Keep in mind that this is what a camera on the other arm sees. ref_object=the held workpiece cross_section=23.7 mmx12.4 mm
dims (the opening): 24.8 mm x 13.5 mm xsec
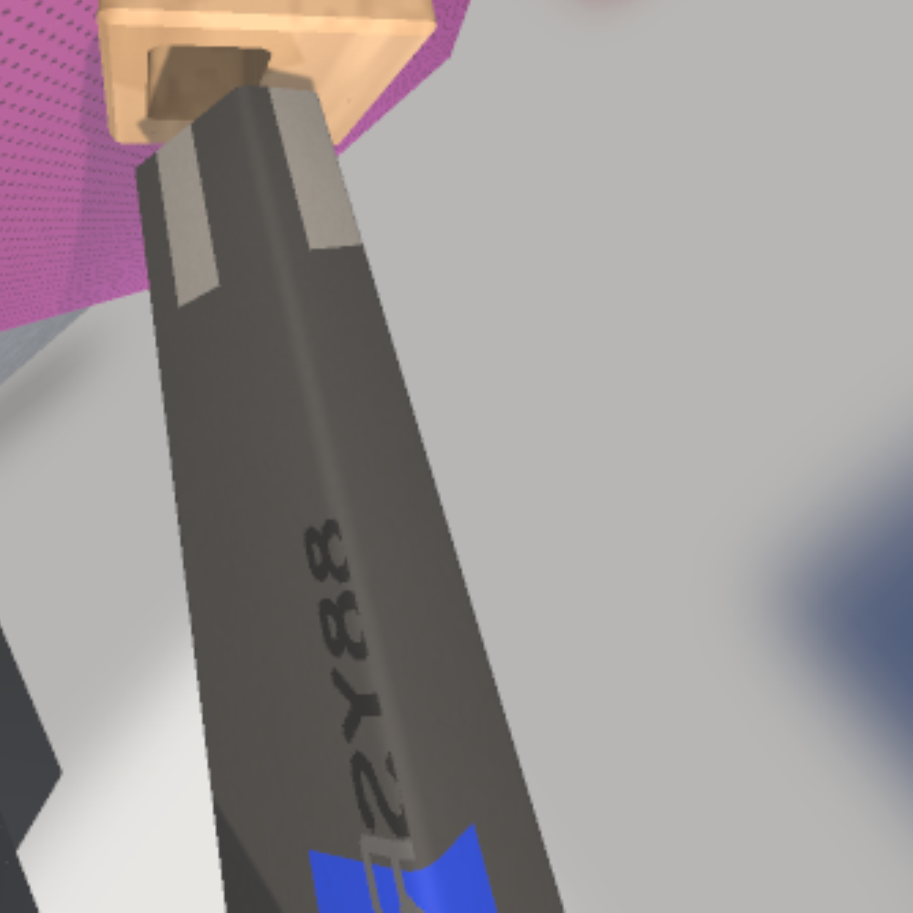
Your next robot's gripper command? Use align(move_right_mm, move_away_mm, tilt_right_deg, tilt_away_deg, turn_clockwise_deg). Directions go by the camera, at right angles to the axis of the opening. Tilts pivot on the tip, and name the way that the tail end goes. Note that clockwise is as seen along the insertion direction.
align(-2.5, -2.1, -11, 4, -29)

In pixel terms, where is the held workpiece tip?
[223, 133]

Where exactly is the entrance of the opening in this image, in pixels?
[203, 88]

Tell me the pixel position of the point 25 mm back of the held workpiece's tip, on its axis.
[273, 373]

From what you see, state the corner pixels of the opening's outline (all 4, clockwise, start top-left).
[148, 44], [274, 48], [244, 121], [145, 120]

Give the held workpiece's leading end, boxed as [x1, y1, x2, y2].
[130, 83, 323, 172]

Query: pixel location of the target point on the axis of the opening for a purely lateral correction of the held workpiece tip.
[202, 128]

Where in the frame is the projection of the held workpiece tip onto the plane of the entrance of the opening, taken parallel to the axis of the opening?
[223, 94]

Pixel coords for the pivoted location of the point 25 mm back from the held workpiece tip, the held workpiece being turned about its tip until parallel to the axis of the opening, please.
[223, 382]
